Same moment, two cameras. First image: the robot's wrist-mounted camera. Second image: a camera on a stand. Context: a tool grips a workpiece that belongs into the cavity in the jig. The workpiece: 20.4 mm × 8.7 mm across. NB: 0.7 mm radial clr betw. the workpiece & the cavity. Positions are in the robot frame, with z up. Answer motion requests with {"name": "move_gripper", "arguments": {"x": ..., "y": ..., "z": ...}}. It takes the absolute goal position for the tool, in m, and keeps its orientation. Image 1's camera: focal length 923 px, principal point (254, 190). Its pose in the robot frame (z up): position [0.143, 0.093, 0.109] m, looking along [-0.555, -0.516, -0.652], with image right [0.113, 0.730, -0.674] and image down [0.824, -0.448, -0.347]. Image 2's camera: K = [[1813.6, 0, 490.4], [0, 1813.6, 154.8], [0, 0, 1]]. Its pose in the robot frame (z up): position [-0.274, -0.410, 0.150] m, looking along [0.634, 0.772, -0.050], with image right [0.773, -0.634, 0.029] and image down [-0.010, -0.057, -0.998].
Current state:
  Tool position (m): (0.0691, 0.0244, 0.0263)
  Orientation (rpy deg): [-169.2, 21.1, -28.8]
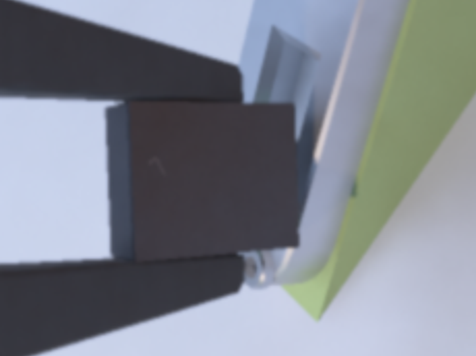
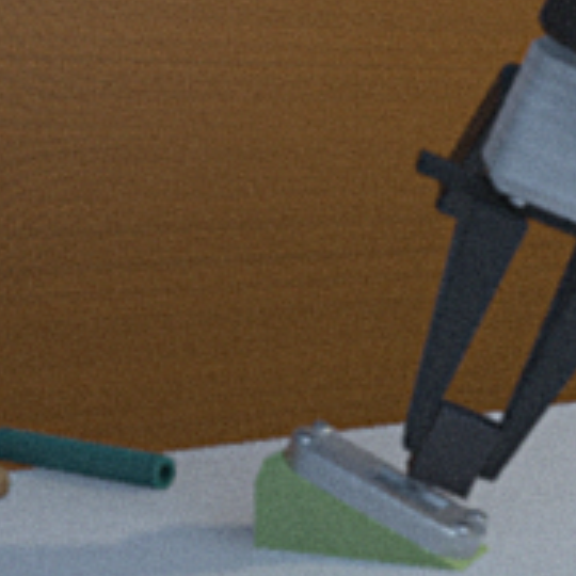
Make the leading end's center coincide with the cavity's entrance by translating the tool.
{"name": "move_gripper", "arguments": {"x": 0.0583, "y": 0.0242, "z": 0.0258}}
